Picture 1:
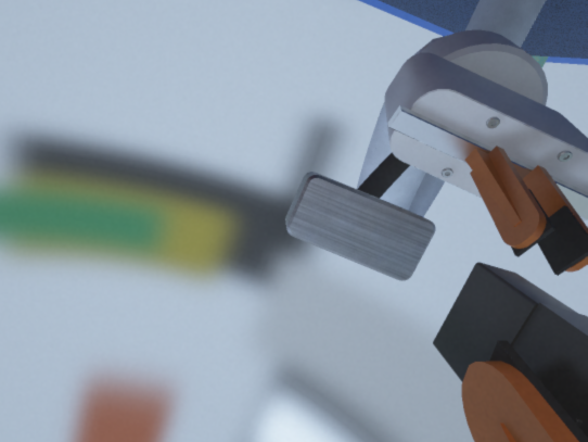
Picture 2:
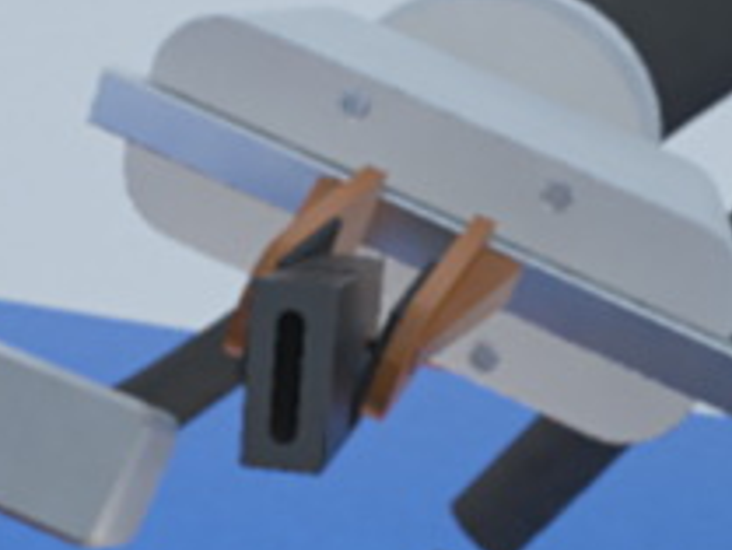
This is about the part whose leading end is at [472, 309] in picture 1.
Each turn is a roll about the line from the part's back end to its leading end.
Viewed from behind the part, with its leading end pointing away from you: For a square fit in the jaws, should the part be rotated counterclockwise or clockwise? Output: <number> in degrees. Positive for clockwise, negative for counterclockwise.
-19
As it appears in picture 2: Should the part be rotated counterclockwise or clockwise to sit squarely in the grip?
Clockwise
